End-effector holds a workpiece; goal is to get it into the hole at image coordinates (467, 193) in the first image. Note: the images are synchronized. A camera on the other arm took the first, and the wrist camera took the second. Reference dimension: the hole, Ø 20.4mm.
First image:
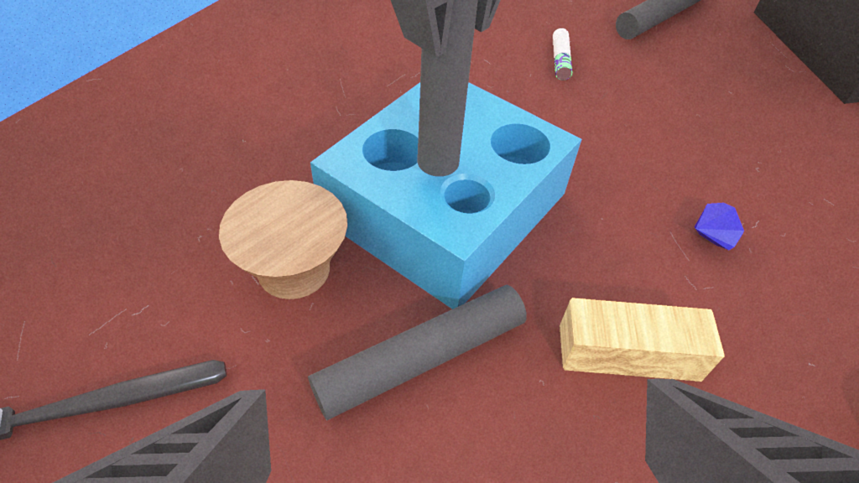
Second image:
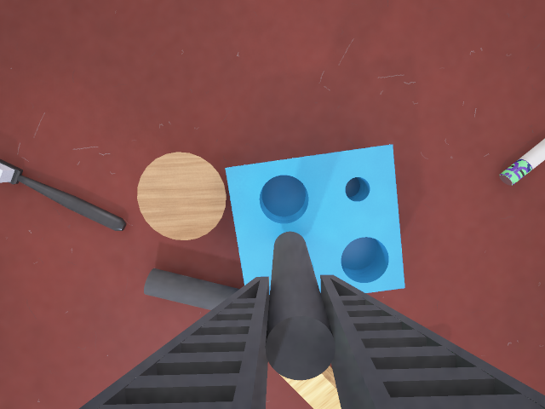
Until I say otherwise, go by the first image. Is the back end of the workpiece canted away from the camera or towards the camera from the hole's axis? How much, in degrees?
0°
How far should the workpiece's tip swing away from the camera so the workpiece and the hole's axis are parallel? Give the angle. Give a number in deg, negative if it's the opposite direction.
0
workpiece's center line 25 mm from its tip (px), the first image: (441, 116)
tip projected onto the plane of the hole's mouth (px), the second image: (289, 243)
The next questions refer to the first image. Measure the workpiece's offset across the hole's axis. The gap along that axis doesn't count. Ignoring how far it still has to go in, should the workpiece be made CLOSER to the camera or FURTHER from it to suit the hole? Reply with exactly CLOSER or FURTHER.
CLOSER
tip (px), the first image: (438, 161)
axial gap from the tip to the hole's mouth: 8.6 mm
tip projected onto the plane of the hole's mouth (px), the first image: (437, 175)
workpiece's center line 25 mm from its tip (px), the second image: (291, 262)
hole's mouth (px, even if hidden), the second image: (293, 269)
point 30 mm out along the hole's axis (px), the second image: (296, 291)
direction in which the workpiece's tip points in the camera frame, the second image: [0.00, -0.14, 0.99]
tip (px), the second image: (290, 247)
